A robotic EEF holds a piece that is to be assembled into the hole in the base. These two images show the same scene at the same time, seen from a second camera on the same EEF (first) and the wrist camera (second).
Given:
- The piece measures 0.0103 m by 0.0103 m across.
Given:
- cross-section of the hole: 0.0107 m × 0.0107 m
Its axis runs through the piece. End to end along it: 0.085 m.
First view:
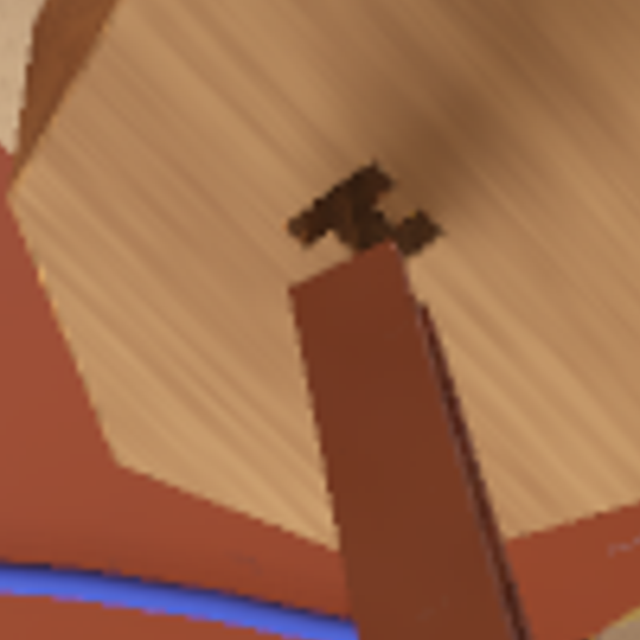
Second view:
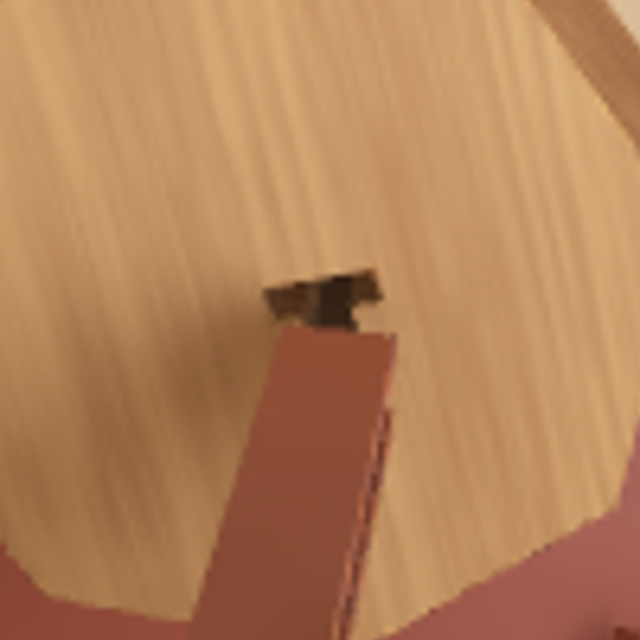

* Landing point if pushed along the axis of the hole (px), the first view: [355, 243]
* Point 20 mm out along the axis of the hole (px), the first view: [378, 348]
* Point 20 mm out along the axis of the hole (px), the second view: [318, 436]
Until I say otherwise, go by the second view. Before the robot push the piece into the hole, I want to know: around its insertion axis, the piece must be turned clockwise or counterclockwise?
Counterclockwise
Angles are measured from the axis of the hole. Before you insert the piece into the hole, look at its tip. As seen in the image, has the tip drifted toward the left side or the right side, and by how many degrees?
The right side, 4 degrees
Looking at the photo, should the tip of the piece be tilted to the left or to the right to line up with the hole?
To the left.
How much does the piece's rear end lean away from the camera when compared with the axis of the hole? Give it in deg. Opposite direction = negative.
2
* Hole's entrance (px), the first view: [363, 231]
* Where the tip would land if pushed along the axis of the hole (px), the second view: [344, 322]
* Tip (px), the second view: [338, 380]
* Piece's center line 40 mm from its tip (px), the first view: [430, 570]
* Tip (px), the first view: [363, 306]
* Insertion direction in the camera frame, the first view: [-0.13, -0.39, 0.91]
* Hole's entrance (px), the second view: [331, 330]
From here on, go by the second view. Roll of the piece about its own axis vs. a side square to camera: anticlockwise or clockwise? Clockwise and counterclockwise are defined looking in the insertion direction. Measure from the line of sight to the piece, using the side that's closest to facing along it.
Anticlockwise
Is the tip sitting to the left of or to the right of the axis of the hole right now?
Right
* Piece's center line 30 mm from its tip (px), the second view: [289, 570]
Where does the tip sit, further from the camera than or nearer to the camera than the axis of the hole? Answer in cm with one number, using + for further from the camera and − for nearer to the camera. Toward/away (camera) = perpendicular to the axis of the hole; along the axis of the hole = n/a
-0.09
